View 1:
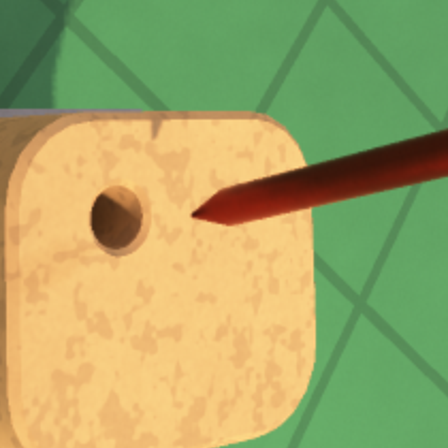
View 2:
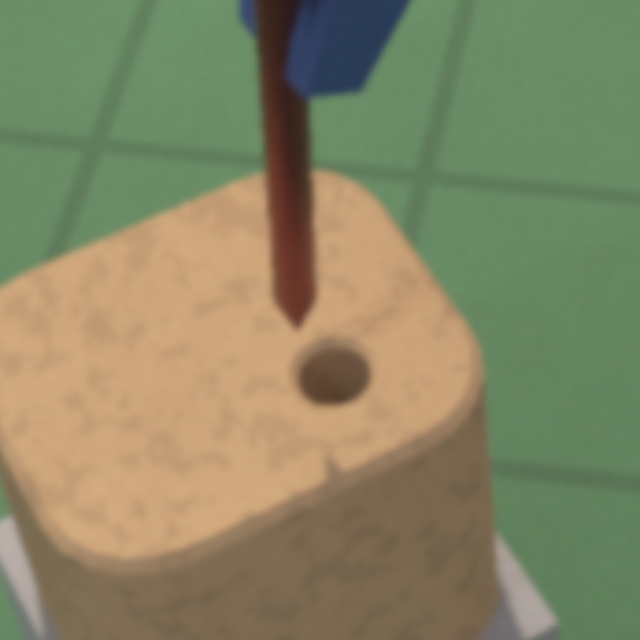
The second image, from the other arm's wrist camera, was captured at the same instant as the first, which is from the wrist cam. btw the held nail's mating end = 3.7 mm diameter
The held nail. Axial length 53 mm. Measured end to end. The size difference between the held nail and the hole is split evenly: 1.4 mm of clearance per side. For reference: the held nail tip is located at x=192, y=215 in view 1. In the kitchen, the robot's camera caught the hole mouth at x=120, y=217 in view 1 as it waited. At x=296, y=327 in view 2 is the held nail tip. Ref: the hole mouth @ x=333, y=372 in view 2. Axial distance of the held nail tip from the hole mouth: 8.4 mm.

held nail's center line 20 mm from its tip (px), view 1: x=334, y=180
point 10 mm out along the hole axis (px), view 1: x=181, y=220
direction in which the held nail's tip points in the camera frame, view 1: [-0.64, 0.25, 0.73]
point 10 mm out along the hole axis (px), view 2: x=322, y=300
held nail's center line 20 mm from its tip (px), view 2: x=290, y=202
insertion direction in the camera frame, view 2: [0.02, 0.65, 0.76]
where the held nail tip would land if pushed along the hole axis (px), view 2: x=306, y=387
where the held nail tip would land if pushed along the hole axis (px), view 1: x=142, y=213
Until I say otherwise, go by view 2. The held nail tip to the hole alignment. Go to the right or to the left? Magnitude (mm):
2.5 mm right
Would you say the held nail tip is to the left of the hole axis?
yes
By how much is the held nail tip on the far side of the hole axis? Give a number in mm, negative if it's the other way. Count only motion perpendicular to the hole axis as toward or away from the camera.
-1.2
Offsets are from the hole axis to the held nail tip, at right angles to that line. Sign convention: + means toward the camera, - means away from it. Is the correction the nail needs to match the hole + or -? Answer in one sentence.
The correction is -.
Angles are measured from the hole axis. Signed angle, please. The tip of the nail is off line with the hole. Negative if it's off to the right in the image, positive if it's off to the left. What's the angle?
3°
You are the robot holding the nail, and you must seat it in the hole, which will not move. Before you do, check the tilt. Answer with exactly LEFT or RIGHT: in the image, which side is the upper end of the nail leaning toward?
RIGHT
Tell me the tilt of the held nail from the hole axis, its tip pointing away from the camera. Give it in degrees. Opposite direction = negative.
10
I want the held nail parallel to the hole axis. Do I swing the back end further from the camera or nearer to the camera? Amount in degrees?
10° further
